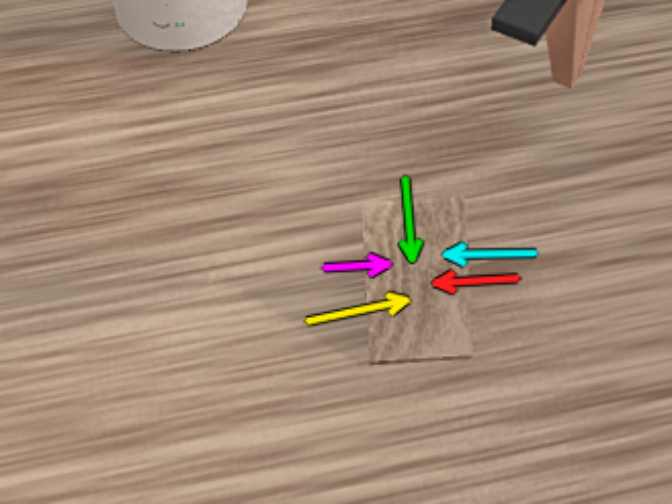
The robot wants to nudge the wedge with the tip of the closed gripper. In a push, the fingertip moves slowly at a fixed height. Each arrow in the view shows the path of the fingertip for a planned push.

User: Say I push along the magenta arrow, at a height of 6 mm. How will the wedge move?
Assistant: It slides, and turns clockwise by about 25° (seen from above).
